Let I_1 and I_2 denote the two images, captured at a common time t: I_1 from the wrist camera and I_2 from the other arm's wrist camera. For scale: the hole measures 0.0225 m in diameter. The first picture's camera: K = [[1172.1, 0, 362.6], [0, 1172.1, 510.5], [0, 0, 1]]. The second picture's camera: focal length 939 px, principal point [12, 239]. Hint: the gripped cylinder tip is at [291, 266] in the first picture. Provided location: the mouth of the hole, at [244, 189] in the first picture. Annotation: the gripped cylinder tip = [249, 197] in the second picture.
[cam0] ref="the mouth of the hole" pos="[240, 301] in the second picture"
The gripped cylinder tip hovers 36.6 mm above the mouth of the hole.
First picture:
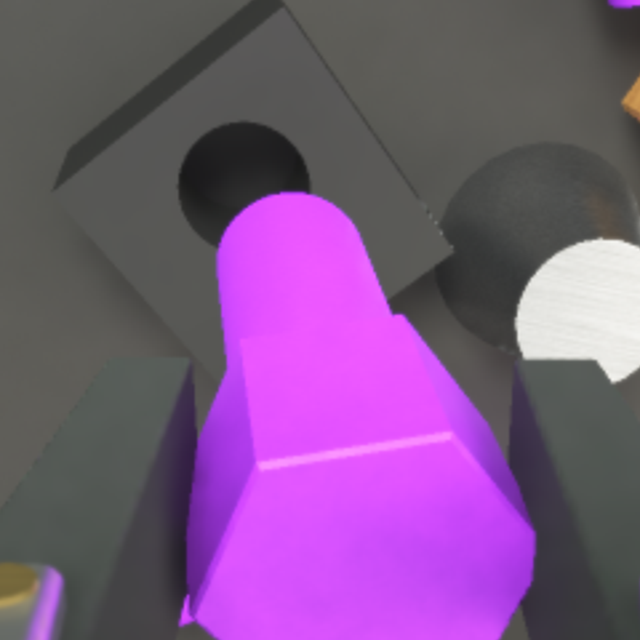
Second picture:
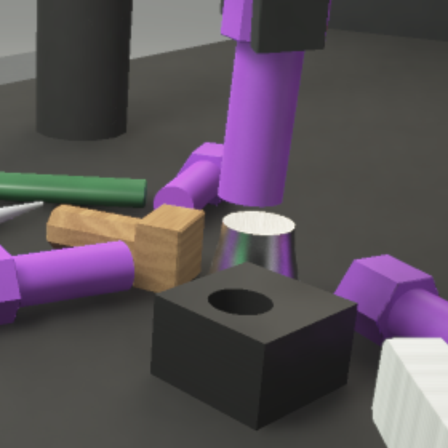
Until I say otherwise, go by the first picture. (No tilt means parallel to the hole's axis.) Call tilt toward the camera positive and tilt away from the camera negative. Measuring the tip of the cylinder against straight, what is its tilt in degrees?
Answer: +3°

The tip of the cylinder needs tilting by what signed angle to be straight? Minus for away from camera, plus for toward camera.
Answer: -3°

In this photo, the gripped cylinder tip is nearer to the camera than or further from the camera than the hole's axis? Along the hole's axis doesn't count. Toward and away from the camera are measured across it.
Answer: Further

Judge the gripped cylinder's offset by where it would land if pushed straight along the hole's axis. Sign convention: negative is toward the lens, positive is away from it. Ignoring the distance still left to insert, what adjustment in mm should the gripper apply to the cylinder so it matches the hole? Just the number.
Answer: -2.3

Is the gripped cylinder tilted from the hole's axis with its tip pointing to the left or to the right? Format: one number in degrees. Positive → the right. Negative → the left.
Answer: -1

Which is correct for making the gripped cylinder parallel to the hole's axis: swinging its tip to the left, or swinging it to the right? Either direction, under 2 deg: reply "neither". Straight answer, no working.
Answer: neither

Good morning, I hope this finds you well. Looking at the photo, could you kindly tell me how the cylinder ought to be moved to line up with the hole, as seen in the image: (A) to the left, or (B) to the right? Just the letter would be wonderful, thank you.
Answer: A

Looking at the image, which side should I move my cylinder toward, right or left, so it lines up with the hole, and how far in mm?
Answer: Left, 4.9 mm
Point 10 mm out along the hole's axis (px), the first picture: [247, 205]
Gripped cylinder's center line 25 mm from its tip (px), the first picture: [309, 337]
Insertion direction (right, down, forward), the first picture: [-0.13, -0.50, 0.86]
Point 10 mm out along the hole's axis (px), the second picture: [242, 275]
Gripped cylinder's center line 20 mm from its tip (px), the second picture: [257, 139]
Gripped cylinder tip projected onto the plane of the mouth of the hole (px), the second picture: [240, 295]
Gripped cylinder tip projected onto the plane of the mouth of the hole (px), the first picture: [275, 198]

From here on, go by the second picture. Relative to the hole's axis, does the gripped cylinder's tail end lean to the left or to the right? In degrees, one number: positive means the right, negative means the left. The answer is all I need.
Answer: 2

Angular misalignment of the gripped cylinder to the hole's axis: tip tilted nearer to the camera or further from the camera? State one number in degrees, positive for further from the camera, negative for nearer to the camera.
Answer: -2

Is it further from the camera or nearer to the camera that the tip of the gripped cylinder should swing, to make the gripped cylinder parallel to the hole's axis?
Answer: Further
